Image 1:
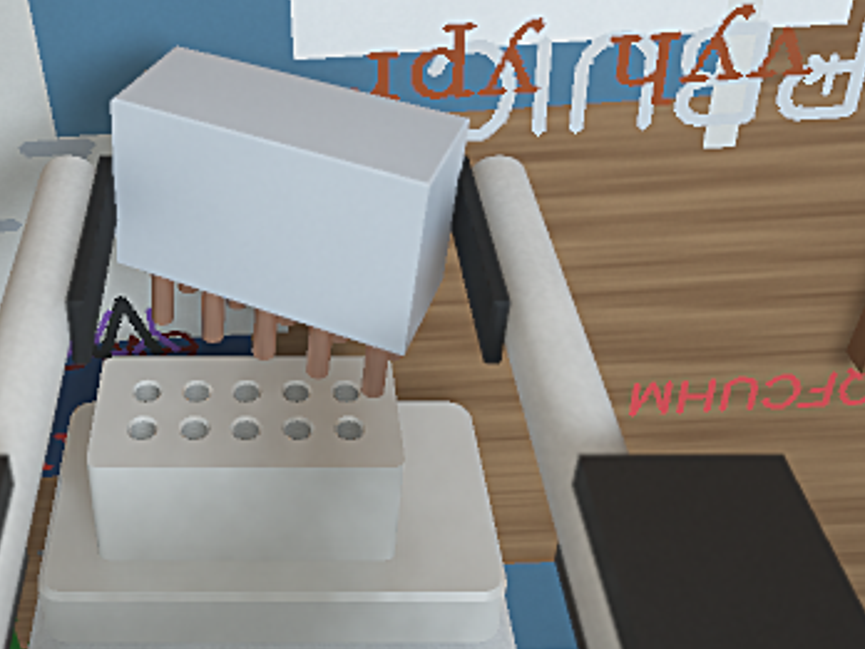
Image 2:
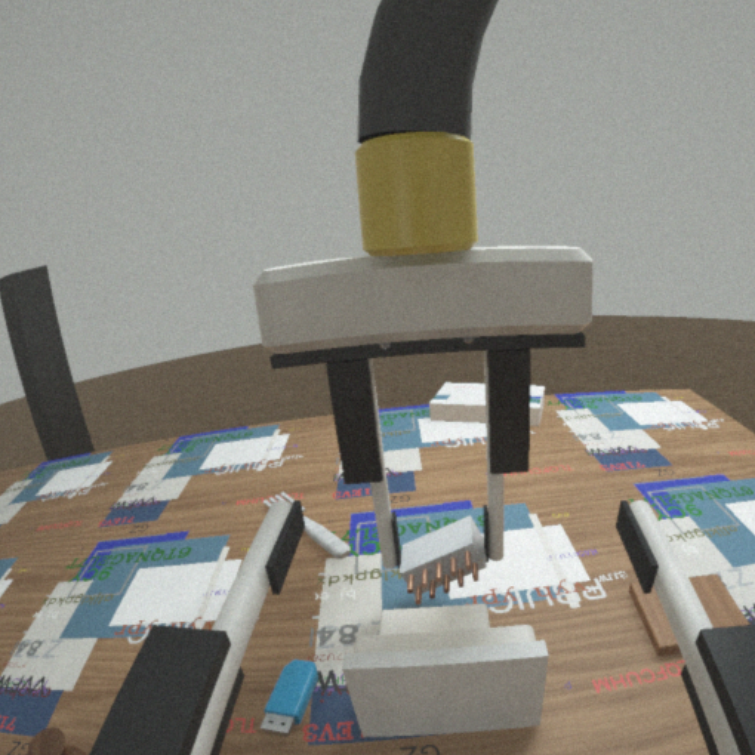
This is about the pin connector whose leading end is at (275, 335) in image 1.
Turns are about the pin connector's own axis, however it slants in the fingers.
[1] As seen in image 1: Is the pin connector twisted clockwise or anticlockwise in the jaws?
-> clockwise
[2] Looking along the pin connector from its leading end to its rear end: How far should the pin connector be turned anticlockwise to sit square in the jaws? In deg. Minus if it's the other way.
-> -24.4
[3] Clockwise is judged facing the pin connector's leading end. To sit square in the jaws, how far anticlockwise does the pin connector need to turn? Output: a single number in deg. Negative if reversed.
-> -24.4
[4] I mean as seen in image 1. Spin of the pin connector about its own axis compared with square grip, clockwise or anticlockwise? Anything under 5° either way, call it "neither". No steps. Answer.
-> clockwise
